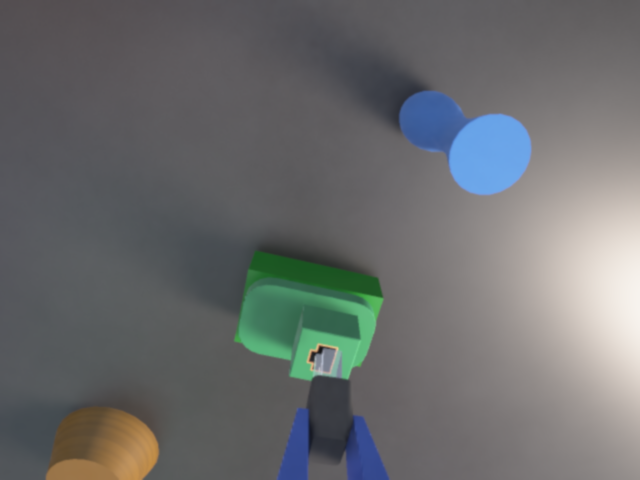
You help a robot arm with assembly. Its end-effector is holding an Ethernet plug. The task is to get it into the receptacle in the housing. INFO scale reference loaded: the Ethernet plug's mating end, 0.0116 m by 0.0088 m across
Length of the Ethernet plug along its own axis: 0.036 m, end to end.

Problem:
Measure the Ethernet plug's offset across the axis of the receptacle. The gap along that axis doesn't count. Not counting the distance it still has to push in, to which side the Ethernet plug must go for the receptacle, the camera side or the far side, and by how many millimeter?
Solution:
To the far side, 7.8 mm.
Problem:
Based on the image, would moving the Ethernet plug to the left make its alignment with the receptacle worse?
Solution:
No
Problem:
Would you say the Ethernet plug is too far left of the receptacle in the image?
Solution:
No
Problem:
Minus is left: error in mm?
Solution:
2.2 mm
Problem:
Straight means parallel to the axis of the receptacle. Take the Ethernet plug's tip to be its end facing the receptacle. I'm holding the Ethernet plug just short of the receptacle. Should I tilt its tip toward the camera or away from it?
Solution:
Away from the camera.
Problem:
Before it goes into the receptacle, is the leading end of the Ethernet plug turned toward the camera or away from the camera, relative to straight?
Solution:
toward
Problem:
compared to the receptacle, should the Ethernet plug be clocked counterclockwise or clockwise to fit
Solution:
clockwise
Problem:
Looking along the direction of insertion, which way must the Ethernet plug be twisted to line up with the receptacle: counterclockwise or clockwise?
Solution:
clockwise
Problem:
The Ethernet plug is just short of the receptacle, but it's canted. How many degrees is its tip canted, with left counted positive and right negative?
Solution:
-2°
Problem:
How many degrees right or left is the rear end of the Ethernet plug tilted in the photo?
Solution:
2° left.
